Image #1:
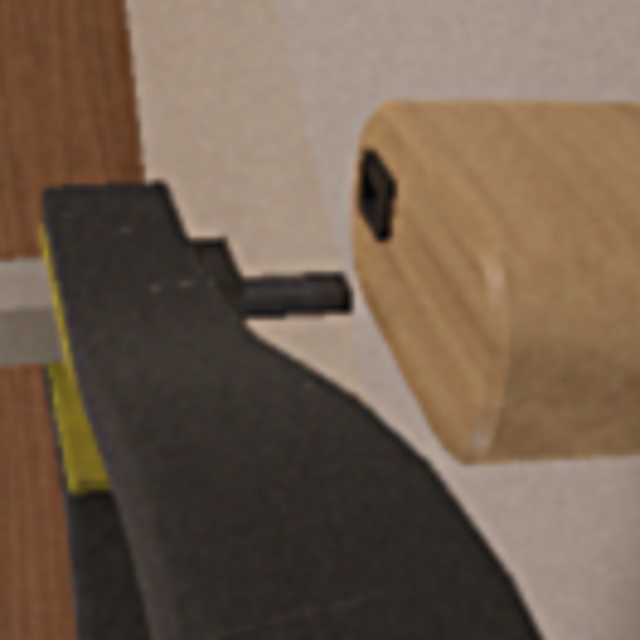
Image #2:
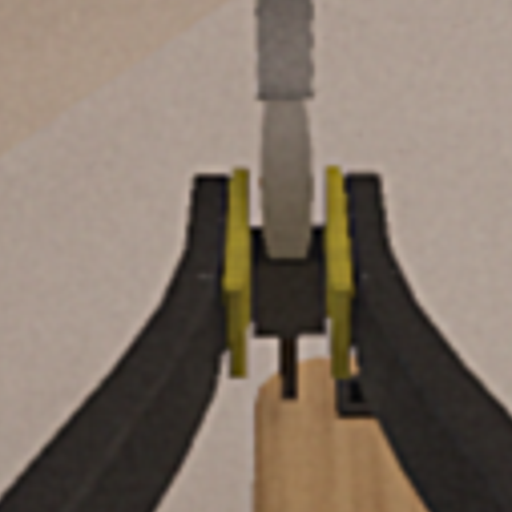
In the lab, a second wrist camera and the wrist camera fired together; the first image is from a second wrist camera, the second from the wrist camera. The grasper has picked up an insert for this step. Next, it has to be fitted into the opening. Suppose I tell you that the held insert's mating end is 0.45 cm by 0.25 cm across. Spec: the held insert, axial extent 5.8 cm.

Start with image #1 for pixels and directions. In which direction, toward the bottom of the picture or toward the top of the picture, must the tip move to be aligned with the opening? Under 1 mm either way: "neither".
Up

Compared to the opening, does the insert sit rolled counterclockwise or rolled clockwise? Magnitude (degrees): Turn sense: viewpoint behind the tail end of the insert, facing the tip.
Unclear from this view: somewhere between 9° clockwise and 28° counterclockwise. I'd look again from closer, or from another side.

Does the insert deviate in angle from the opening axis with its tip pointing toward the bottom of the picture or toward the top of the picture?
Up

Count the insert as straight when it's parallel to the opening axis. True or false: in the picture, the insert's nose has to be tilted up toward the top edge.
False

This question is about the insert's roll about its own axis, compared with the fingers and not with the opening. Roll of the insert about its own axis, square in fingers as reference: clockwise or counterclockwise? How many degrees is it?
Hard to tell from this view: probably between 18° clockwise and 20° counterclockwise. I'd look again from closer, or from another side.
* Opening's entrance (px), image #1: (369, 195)
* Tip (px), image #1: (348, 292)
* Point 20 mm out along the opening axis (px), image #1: (167, 198)
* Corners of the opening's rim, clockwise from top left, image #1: (364, 169), (378, 191), (375, 221), (361, 198)
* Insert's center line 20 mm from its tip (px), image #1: (147, 304)
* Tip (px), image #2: (289, 391)
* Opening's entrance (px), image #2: (360, 392)
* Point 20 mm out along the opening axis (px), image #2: (369, 261)
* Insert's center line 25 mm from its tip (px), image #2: (287, 222)
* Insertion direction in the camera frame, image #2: [-0.02, 0.87, 0.48]
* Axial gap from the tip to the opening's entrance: 1.7 mm
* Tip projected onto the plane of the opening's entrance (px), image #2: (288, 401)
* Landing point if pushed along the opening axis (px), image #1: (365, 291)
